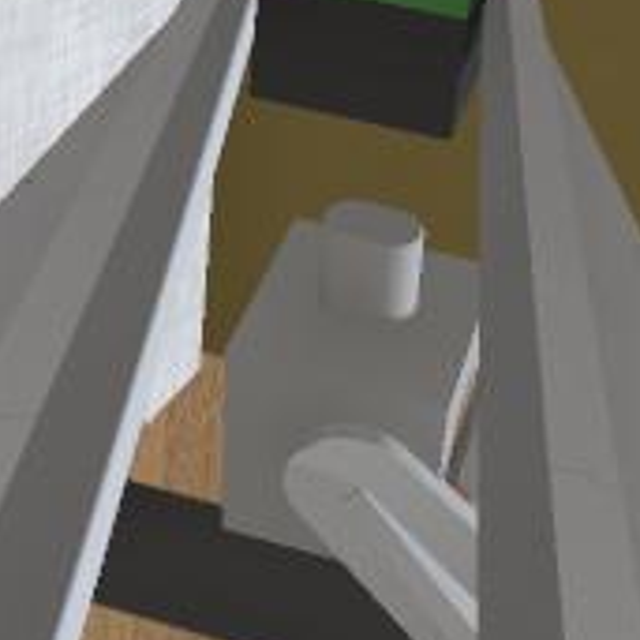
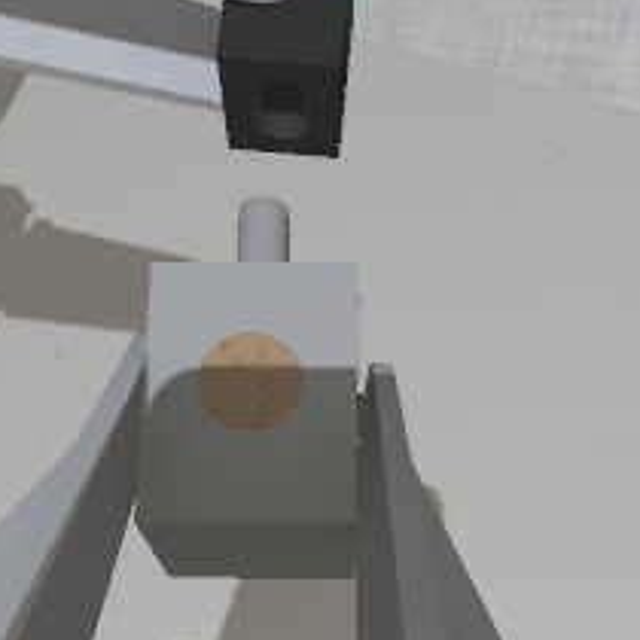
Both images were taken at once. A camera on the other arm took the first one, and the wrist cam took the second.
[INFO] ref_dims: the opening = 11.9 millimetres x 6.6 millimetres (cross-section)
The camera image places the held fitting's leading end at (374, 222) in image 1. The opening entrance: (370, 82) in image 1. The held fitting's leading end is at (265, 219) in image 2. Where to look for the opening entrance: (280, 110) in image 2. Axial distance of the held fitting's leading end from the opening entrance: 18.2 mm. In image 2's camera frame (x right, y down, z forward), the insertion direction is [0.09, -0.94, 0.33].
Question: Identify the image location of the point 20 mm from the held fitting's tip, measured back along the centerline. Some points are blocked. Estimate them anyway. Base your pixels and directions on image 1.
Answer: (363, 347)

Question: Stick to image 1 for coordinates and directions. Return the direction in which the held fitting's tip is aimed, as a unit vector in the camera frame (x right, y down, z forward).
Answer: [0.11, -0.84, -0.54]

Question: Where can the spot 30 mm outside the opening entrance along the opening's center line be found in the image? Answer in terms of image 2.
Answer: (255, 308)

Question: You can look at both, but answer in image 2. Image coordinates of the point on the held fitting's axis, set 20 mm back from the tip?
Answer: (260, 361)

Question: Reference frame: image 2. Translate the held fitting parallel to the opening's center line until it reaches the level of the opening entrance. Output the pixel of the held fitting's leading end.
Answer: (280, 101)

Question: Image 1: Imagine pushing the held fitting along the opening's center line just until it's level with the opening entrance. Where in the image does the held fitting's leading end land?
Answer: (388, 86)

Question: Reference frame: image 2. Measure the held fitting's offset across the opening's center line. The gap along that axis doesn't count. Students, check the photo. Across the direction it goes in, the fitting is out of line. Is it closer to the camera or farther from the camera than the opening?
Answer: Closer

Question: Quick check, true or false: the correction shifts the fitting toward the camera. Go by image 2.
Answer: False

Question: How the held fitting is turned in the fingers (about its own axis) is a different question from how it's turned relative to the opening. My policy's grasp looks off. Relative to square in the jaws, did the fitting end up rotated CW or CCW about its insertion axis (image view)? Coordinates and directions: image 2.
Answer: CCW

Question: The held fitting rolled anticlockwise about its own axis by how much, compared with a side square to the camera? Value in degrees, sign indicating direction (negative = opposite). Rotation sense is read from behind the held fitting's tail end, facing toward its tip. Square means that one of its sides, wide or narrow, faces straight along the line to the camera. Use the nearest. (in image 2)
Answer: +5

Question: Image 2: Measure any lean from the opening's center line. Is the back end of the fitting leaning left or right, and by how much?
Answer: Right, 5°

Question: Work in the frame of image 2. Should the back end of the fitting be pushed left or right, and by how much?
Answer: Left, 5°
